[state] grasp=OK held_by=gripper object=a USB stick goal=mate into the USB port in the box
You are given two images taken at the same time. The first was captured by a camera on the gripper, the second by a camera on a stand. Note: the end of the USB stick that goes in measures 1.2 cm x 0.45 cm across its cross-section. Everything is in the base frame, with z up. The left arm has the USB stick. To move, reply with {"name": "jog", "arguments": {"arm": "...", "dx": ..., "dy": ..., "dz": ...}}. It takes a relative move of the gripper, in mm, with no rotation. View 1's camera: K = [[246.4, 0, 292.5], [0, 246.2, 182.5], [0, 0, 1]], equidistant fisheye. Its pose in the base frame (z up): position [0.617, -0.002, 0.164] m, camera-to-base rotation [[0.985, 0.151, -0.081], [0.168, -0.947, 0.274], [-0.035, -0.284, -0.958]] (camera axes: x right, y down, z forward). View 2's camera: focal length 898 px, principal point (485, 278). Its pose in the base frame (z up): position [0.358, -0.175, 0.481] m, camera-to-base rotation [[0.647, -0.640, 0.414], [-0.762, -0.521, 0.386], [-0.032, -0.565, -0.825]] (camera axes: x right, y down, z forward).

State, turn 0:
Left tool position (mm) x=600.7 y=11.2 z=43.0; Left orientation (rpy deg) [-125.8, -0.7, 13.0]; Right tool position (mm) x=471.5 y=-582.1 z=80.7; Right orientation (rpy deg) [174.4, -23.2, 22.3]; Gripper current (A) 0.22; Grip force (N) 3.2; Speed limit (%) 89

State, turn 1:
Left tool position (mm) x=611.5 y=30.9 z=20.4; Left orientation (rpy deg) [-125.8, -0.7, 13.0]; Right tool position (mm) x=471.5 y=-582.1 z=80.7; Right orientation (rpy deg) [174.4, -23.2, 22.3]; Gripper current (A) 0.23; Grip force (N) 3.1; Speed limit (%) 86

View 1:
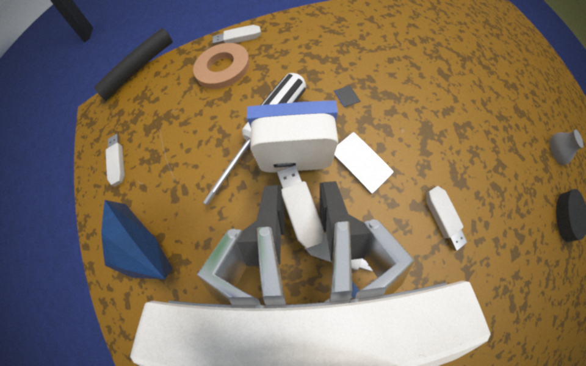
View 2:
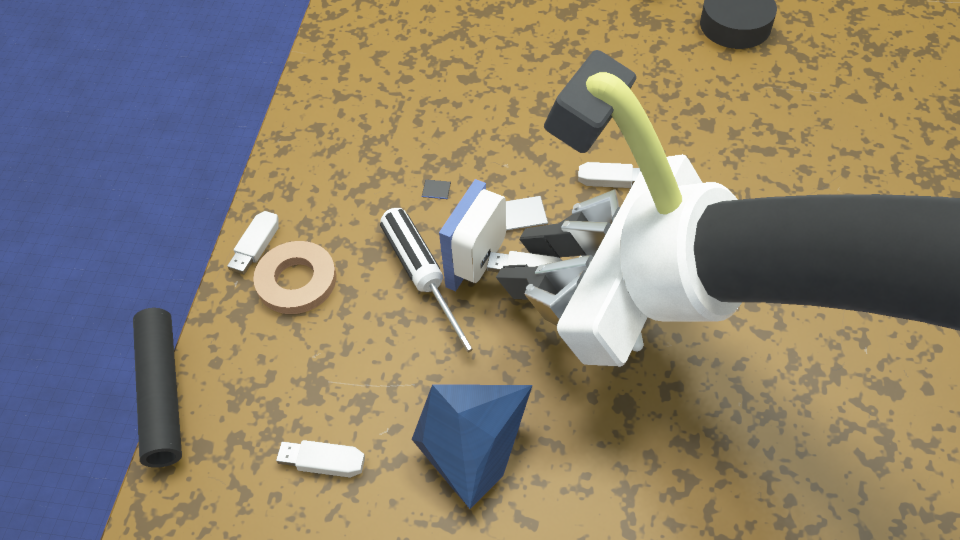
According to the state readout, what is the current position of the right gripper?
x=471.5 y=-582.1 z=80.7

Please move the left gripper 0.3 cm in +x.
{"name": "jog", "arguments": {"arm": "left", "dx": 3.0, "dy": 0.0, "dz": 0.0}}
